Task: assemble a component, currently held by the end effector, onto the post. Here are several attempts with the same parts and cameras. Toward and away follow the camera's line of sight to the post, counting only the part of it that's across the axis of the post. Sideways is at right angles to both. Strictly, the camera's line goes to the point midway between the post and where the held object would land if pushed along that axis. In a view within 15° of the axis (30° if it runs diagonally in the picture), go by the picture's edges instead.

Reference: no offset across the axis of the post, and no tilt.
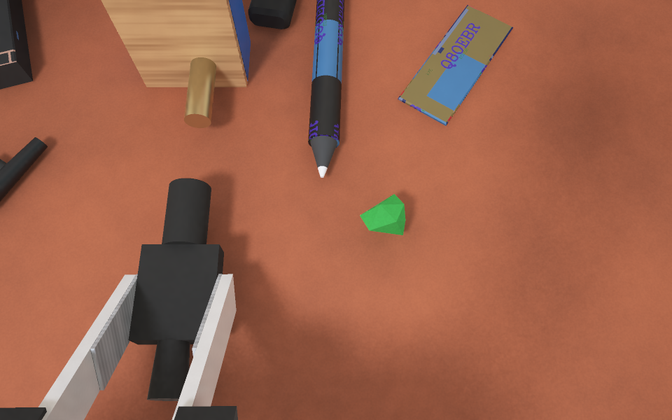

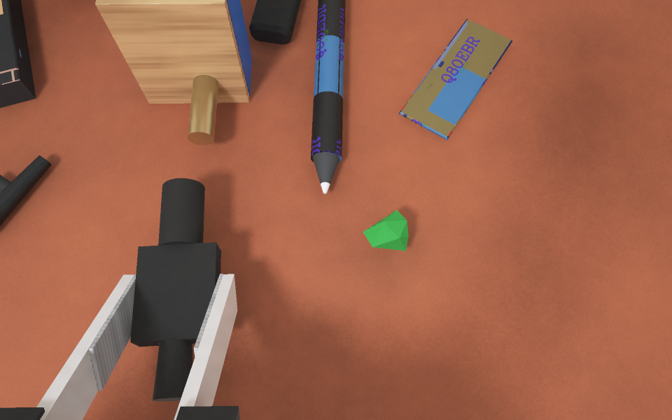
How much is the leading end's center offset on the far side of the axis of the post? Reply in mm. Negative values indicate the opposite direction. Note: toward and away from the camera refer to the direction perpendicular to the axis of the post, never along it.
-2.8
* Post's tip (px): (200, 138)
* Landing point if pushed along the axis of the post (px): (189, 133)

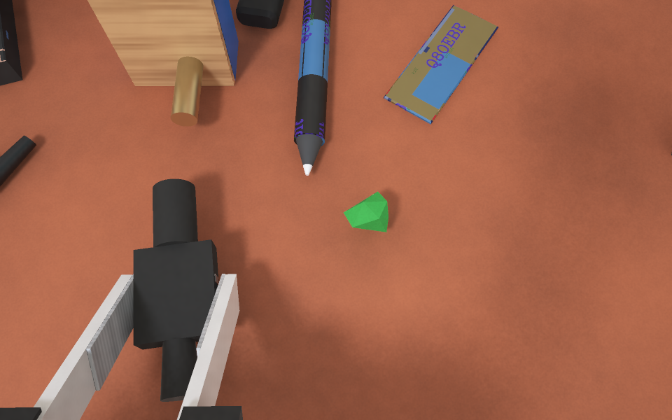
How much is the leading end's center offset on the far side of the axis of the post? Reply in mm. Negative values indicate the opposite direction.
-1.6
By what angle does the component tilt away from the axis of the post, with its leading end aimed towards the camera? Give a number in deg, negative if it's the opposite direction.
-3
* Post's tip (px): (184, 119)
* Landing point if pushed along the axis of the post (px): (182, 117)

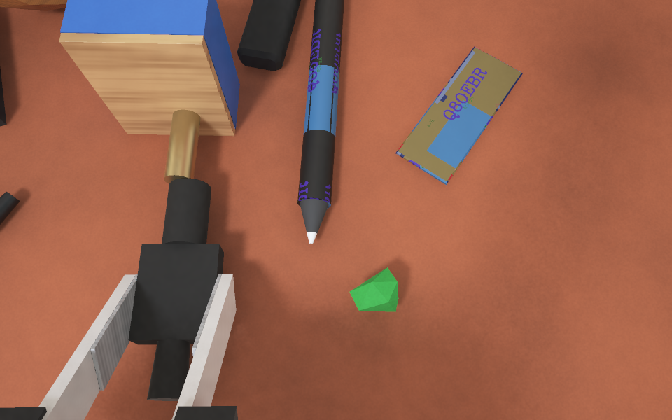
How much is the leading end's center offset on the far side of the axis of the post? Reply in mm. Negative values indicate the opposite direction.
2.9
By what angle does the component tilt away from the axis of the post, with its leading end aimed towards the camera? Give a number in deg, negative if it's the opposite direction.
-3
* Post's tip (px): (178, 180)
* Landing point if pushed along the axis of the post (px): (190, 185)

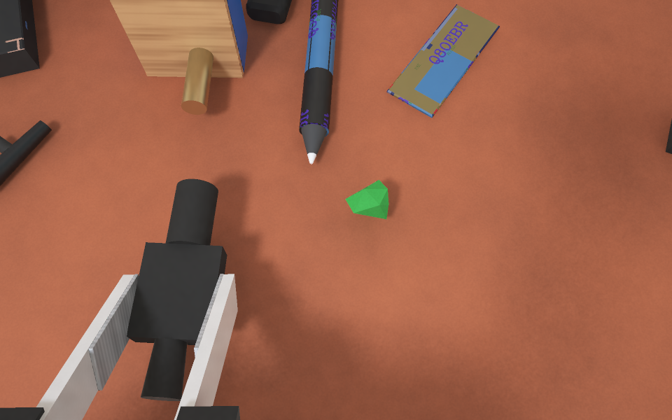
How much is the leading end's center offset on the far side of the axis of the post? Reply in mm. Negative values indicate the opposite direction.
-7.4
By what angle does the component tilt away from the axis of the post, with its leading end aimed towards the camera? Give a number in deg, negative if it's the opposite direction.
-1
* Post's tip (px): (194, 107)
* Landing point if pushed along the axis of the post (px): (209, 100)

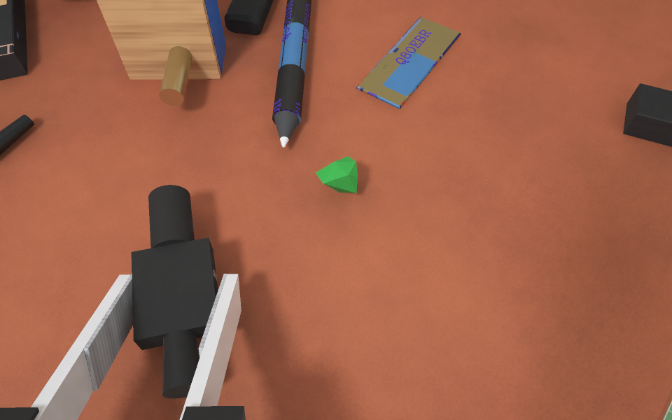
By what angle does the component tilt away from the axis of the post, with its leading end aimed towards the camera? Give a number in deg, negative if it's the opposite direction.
-5
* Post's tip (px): (171, 97)
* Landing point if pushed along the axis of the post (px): (188, 97)

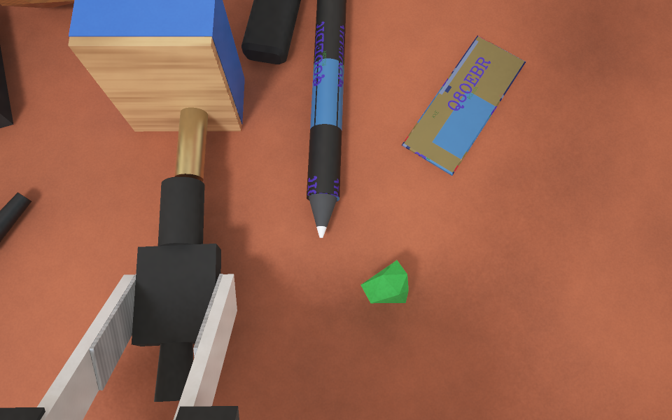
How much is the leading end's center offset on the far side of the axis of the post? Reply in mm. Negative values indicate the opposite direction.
-0.9
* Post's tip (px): (188, 178)
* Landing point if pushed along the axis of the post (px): (183, 177)

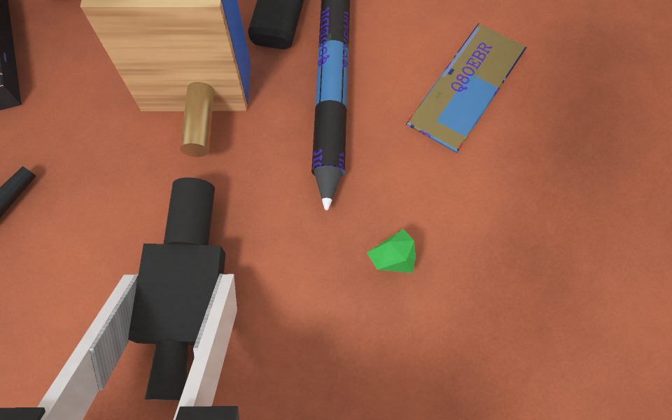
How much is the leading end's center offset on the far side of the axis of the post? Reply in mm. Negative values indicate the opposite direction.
5.0
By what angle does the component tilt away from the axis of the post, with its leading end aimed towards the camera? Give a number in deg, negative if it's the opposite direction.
2
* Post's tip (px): (194, 150)
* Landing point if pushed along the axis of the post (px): (197, 156)
